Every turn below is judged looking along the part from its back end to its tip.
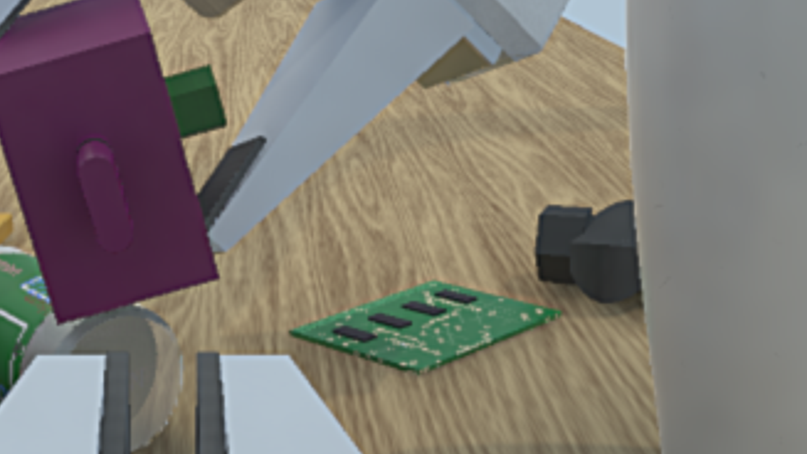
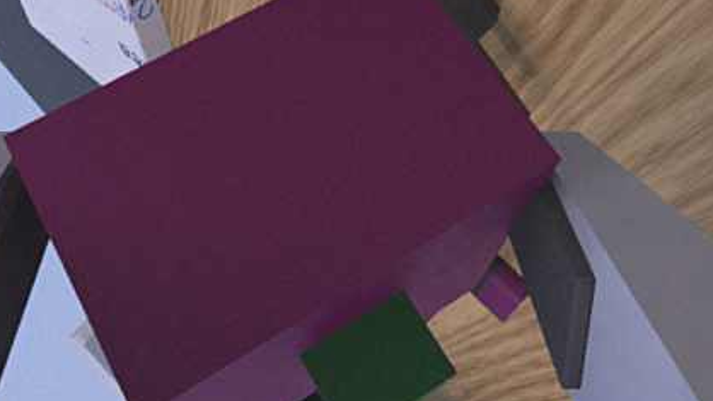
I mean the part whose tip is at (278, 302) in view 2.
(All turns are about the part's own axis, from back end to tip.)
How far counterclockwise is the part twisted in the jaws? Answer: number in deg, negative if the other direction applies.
31

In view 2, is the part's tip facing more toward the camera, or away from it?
away

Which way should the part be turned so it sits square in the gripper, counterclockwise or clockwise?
clockwise
